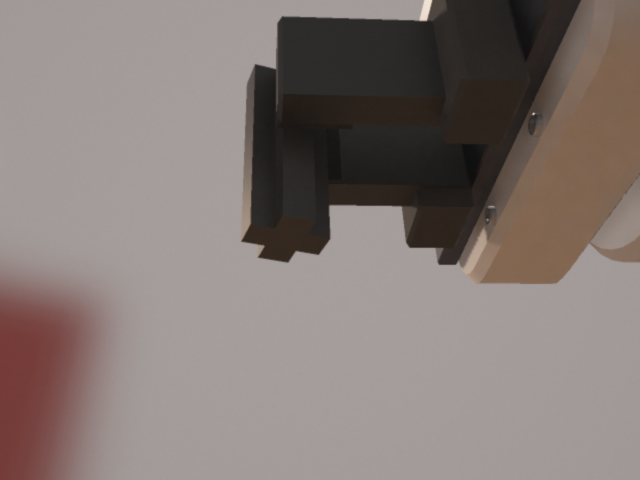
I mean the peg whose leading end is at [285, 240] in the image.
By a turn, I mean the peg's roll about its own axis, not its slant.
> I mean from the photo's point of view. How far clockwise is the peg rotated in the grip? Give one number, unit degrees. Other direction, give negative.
+16
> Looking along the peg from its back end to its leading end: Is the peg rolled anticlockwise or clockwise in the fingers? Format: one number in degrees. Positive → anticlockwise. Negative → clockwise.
+16
